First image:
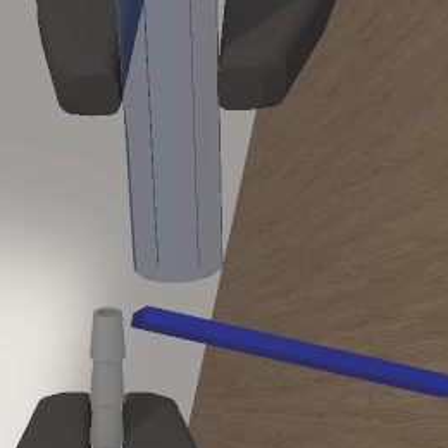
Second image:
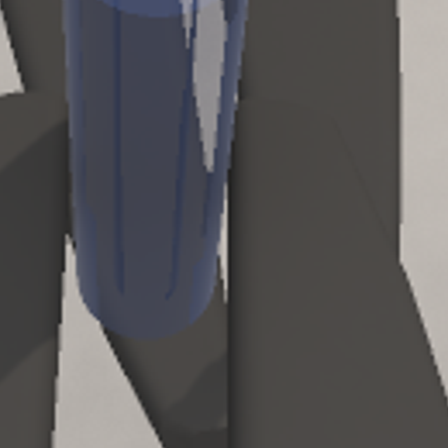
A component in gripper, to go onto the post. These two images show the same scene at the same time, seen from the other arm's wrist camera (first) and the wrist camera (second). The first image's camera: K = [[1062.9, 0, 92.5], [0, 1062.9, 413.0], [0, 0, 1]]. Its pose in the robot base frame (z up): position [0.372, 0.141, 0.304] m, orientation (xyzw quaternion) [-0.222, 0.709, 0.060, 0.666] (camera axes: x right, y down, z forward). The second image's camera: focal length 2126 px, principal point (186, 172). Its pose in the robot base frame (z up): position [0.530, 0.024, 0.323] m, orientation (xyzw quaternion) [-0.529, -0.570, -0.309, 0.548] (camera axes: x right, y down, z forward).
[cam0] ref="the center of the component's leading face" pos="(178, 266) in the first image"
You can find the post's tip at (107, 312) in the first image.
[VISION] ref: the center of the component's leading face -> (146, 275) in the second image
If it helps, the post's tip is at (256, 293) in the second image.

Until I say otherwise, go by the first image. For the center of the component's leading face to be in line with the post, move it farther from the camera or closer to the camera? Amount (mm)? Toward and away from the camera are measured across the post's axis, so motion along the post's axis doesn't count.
0.5 mm farther
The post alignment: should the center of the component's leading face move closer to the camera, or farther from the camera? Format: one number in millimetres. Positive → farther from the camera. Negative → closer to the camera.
0.5
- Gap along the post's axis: 5.9 mm
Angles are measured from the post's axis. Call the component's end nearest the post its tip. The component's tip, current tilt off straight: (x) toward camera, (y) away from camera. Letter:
y
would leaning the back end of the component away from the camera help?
yes
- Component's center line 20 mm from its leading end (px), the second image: (149, 163)
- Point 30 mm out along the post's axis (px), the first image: (110, 43)
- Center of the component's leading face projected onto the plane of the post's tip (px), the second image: (150, 297)
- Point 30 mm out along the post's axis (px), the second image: (252, 159)
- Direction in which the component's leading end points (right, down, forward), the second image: [-0.03, 0.41, 0.91]
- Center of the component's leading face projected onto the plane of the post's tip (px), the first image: (176, 315)
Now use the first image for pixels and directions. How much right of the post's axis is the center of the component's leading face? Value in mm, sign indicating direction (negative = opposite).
8.0
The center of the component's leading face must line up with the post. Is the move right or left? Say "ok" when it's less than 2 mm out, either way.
Left
